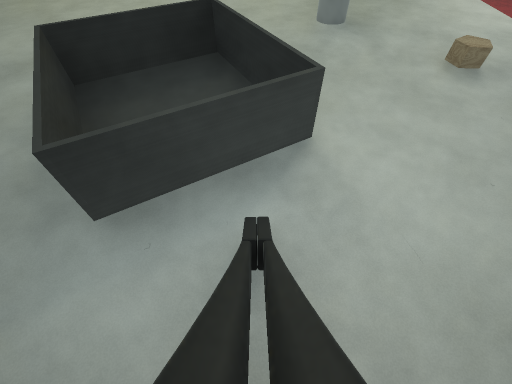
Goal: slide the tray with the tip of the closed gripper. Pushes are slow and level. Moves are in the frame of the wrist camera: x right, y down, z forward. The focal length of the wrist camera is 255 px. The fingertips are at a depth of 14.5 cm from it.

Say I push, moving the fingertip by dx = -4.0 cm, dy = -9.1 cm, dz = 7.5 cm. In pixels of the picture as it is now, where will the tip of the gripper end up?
(210, 111)

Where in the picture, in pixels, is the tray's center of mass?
(172, 90)

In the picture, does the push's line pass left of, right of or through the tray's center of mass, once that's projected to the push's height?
Right of it

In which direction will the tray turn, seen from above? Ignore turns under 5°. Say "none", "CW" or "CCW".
CCW

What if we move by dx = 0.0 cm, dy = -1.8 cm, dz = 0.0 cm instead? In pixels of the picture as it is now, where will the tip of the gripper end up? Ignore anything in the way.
(256, 197)

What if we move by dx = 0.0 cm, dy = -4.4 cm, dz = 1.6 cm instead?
(256, 156)

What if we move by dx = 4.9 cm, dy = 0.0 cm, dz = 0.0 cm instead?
(343, 229)

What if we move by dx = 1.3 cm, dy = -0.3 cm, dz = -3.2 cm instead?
(286, 233)

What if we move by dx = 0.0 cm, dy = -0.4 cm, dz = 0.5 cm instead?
(256, 222)
